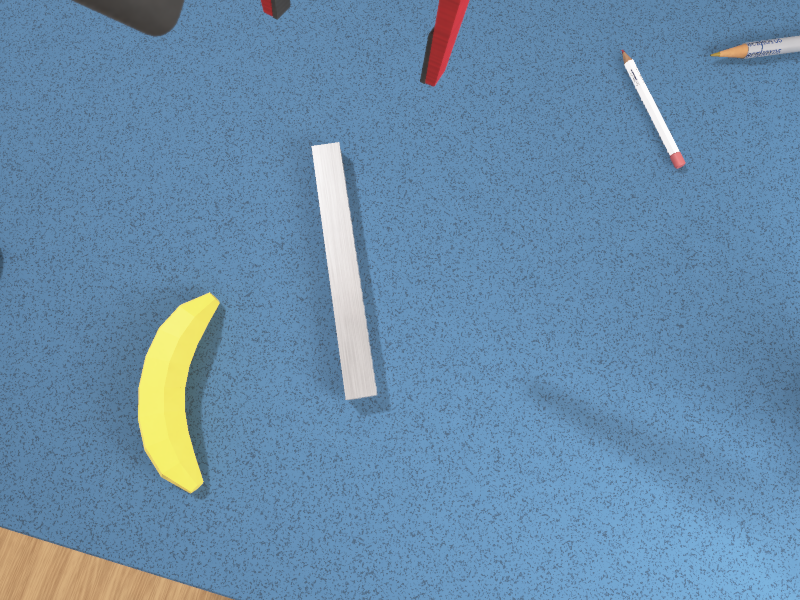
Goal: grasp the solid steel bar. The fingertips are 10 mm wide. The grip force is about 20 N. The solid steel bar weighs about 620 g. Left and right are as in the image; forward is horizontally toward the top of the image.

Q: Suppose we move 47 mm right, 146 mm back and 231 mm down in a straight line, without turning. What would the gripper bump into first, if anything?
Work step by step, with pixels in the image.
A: Path of the gripper's tip: [353, 44] to [435, 411]
Height above the table: 214 mm to -17 mm
After 256 mm, a finger hits the table at [475, 411].
Answer: The table
